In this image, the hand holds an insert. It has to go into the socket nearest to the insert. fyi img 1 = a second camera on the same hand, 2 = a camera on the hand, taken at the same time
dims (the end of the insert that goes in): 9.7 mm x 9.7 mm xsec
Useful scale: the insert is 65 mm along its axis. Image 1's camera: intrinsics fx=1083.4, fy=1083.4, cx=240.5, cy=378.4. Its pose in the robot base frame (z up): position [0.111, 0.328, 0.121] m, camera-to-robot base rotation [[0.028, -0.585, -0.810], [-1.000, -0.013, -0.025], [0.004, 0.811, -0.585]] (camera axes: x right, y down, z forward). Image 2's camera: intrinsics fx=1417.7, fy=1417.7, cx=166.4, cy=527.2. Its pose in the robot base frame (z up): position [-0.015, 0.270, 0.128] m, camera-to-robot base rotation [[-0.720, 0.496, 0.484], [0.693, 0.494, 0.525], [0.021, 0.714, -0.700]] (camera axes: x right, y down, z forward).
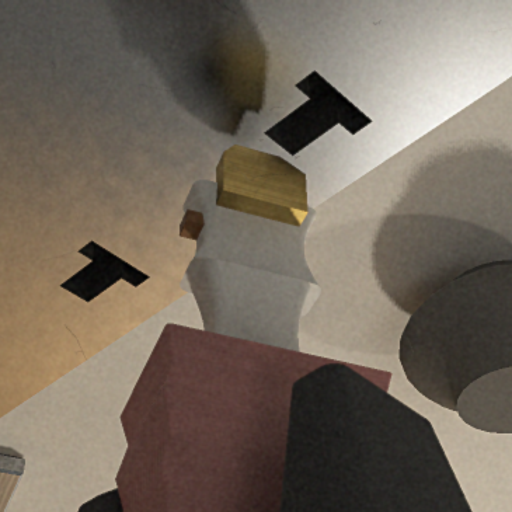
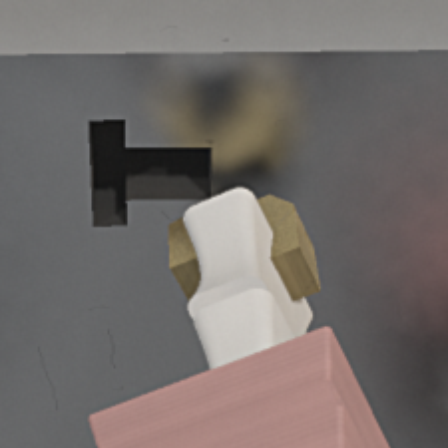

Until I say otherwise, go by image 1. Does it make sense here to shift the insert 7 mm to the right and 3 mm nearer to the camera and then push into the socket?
No. Roll the insert 25 degrees clockwise, as seen from its back end. Then make that move, and push it straight in.
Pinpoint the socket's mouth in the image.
[310, 121]
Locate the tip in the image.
[249, 167]
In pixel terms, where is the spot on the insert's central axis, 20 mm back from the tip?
[251, 300]
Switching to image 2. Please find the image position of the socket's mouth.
[151, 174]
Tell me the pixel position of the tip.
[244, 219]
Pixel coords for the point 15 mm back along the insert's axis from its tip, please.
[256, 331]
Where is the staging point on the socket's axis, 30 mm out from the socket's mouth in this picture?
[156, 410]
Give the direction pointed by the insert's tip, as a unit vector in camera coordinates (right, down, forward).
[-0.02, -0.71, 0.70]
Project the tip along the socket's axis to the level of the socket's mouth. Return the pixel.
[242, 196]
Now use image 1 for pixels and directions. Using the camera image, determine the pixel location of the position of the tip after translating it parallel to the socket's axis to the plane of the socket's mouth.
[249, 146]
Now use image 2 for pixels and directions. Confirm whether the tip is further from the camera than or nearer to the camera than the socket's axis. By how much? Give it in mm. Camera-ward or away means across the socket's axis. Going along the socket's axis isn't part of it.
3 mm further
